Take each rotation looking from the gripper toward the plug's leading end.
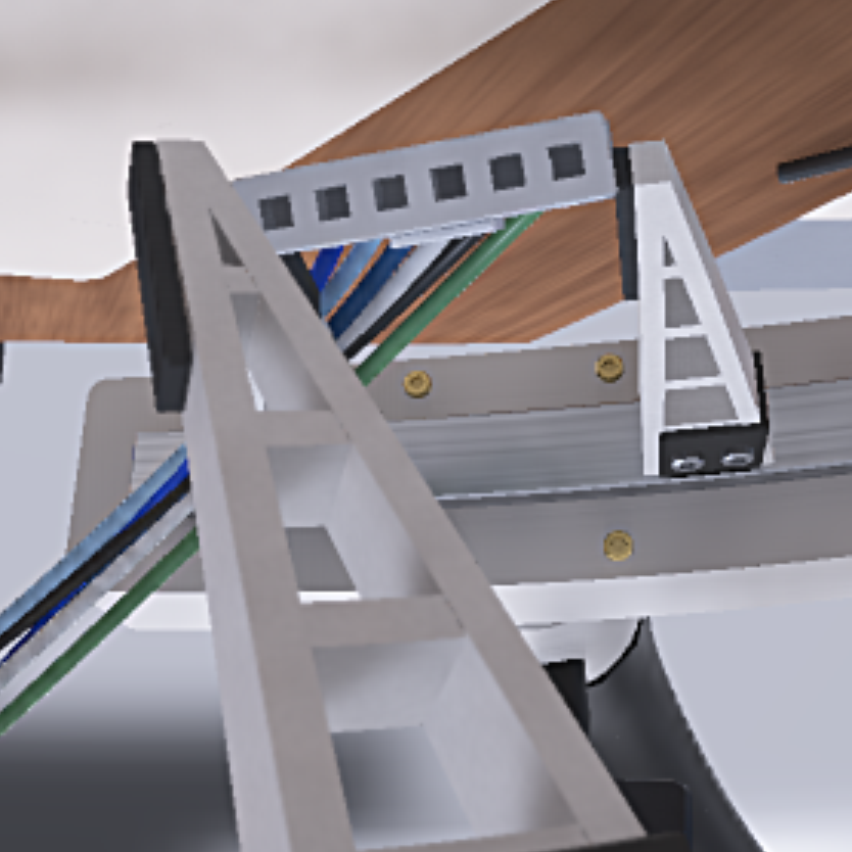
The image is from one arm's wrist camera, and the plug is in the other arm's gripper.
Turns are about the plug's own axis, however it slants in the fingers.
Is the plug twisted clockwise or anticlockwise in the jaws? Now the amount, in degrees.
4° clockwise
